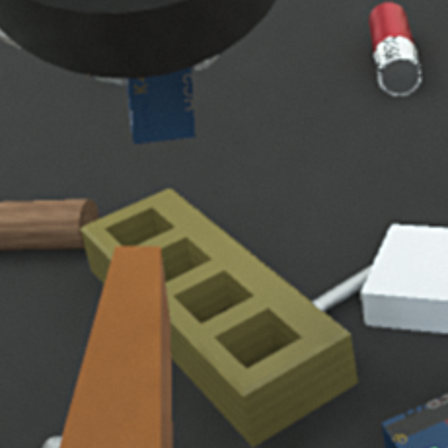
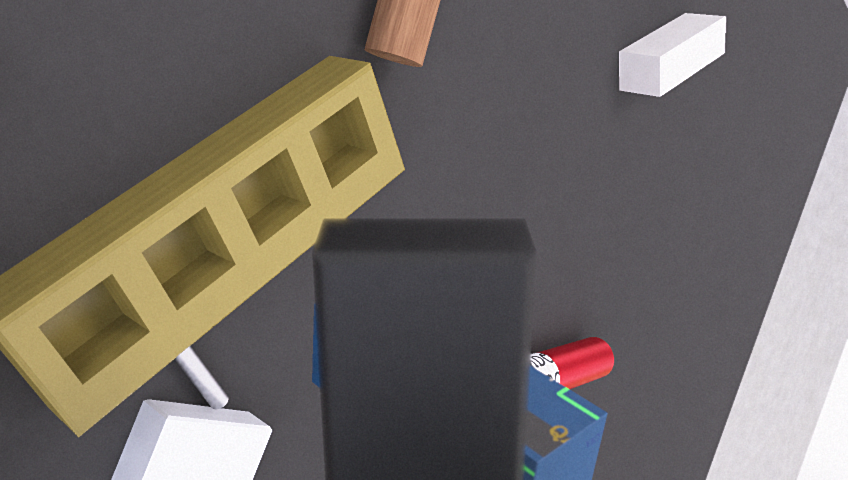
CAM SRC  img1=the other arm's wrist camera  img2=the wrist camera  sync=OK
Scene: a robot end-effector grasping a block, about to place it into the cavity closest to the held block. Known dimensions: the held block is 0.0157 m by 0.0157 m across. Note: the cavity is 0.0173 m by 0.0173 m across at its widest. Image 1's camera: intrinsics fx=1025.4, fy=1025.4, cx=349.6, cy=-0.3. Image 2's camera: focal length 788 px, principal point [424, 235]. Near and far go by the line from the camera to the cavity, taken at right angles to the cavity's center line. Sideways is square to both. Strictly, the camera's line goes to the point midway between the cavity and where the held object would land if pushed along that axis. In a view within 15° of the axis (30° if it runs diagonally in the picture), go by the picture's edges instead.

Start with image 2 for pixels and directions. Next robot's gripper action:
Swing the block's back end 6 deg up in the image and 3 deg toward the camera, pivoting on its leading end. Turn it 21 deg counterclockwise, as seen from its back end. Move the block 2 mm down in the image and 4 mm away from the camera. Then slide it straight in.

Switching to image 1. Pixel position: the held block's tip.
[162, 127]

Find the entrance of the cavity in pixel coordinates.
[213, 296]

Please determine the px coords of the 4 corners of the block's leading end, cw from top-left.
[129, 117], [188, 110], [195, 137], [133, 144]

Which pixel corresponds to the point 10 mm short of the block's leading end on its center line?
[159, 93]

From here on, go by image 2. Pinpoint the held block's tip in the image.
[348, 328]

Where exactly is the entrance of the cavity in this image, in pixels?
[191, 258]

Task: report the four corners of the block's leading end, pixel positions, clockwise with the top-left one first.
[313, 303], [385, 276], [380, 349], [311, 381]

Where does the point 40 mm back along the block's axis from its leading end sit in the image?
[525, 453]

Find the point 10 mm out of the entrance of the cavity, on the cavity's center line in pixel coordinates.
[215, 271]

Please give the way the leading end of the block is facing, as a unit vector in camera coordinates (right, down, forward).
[-0.69, -0.37, 0.62]

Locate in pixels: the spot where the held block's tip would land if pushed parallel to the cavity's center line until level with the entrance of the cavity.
[181, 242]

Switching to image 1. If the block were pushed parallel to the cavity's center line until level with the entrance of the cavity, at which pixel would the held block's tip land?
[198, 303]

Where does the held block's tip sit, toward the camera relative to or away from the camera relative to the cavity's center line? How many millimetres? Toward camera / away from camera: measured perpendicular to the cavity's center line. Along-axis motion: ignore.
Toward, 2 mm

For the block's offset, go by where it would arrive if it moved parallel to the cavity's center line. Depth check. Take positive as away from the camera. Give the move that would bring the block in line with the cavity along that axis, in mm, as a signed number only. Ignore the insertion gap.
+2
